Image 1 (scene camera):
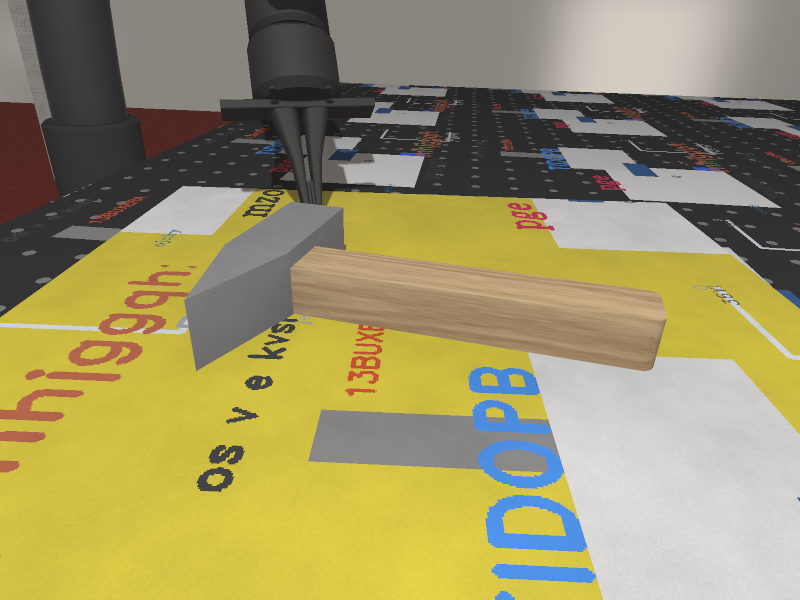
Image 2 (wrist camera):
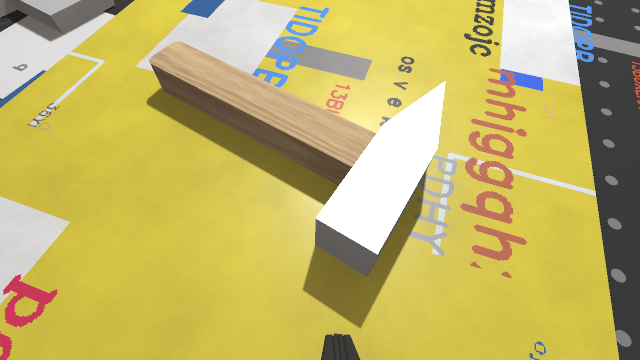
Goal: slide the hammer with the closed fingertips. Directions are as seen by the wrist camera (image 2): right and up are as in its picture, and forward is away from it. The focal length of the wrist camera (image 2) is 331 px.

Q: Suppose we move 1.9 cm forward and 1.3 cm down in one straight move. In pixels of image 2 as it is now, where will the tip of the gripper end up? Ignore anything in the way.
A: (334, 353)

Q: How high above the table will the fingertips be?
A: -1.1 cm

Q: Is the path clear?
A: No

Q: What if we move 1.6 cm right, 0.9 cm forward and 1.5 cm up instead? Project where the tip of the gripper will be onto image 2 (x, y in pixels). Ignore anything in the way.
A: (372, 301)

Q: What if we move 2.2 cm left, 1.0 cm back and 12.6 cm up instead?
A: (279, 25)

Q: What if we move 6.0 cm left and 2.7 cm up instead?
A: (189, 281)
